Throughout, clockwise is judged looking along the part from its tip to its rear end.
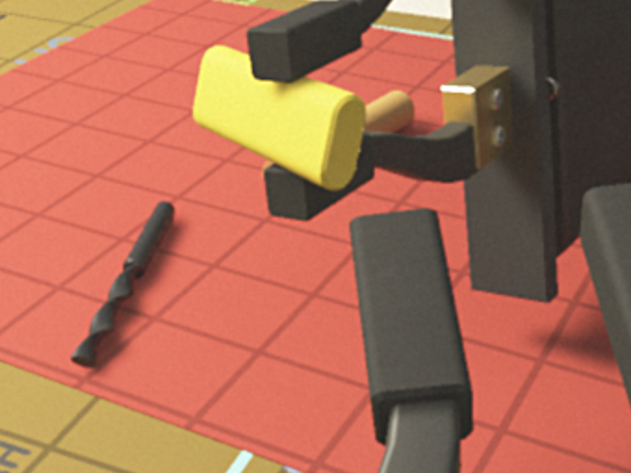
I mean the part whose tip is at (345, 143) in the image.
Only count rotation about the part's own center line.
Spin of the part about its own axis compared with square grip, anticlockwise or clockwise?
clockwise
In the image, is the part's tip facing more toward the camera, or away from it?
toward
